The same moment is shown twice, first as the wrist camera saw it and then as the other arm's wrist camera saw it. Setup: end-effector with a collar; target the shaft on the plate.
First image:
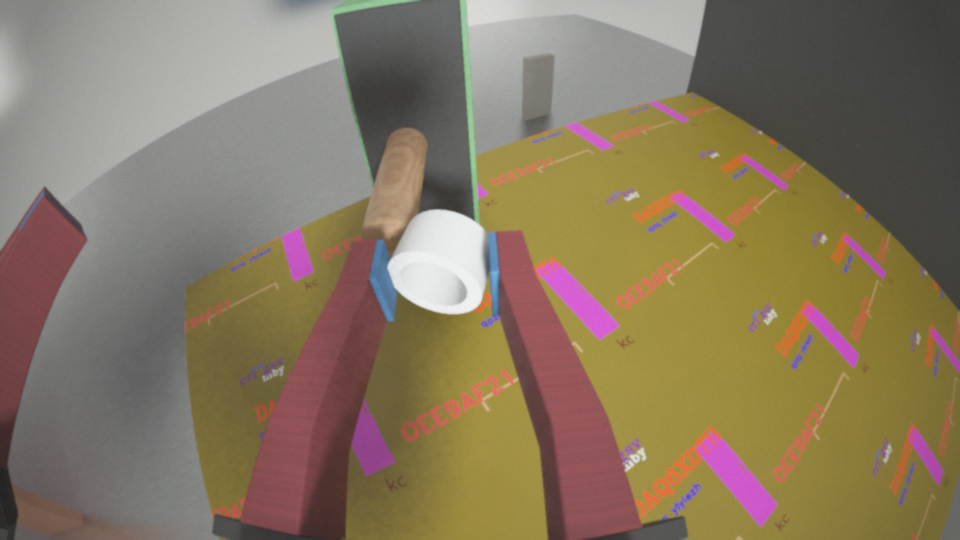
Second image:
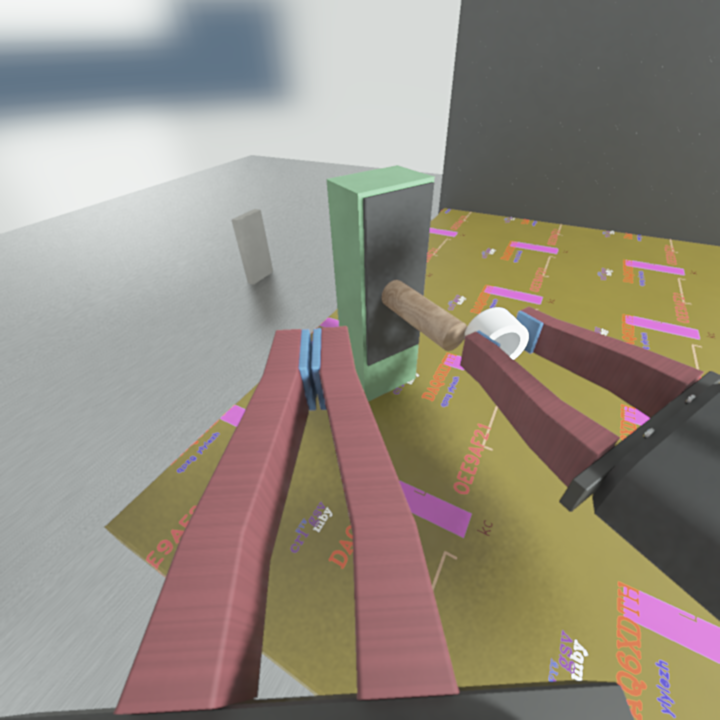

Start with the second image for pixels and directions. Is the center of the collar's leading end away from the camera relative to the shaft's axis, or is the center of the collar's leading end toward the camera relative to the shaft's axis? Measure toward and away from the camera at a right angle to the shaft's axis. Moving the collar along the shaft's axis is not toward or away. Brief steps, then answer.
The second image: leading end at x=487, y=329, shaft at x=455, y=337
The first image: leading end at x=450, y=243, shaft at x=387, y=237
Let g be the gap along the axis, d the offset away from the second image's camera, and s the offset downward in the second image
s ≈ -15.3 mm
In the second image it looks 13.0 mm out along the axis: 0.85 g + 0.53 d + 0.02 s = 13.0
In the first image it looks 22.2 mm across the axis (right is positive): 0.93 d - 0.37 s = 22.2
Solving: g = 4.6 mm, d = 17.8 mm
Answer: Away
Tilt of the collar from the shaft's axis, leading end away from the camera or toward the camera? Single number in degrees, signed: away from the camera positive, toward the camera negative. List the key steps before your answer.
If it were straight, the collar would be seen about 61° from end-on
It's seen about 50° from end-on
Its tail end leans 61 - 50 = 11° toward the camera, so its leading end points away from the camera
Answer: 11
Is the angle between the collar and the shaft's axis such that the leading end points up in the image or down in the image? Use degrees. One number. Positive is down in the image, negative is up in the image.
-12
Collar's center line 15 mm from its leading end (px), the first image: x=437, y=276
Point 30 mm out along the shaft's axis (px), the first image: x=376, y=304
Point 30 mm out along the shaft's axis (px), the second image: x=491, y=363
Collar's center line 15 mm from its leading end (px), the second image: x=499, y=343
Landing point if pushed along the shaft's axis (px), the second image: x=481, y=325
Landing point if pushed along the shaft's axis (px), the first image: x=450, y=234
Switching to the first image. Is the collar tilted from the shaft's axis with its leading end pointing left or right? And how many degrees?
Right, 15°
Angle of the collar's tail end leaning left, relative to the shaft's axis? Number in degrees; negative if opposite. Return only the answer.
15
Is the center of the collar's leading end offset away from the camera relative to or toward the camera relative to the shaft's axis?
Toward
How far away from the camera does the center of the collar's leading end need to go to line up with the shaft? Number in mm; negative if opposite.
5.0
